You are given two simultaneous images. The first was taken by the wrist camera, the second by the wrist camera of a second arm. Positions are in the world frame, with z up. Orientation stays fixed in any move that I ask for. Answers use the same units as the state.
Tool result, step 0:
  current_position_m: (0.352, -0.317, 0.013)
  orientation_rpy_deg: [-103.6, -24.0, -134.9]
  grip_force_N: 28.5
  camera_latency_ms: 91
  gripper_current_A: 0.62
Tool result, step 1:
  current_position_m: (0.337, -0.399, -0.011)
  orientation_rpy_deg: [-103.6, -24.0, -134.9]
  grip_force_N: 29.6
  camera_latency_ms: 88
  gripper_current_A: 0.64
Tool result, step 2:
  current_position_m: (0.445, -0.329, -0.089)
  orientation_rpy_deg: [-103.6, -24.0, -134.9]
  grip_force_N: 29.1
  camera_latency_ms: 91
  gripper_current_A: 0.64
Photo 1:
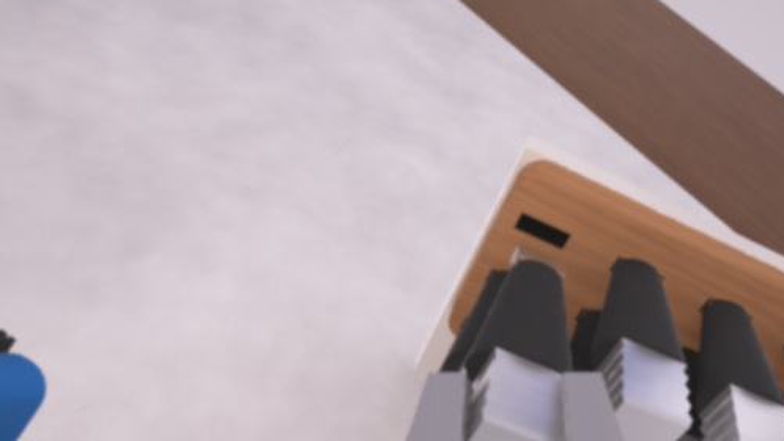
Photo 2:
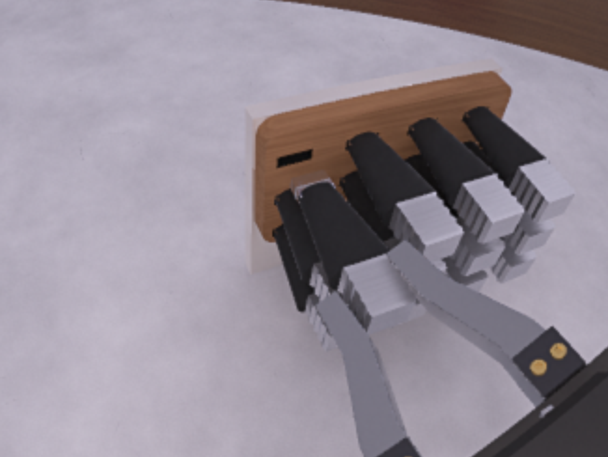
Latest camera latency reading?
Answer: 91 ms
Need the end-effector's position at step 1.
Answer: (0.337, -0.399, -0.011)
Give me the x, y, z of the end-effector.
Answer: (0.445, -0.329, -0.089)
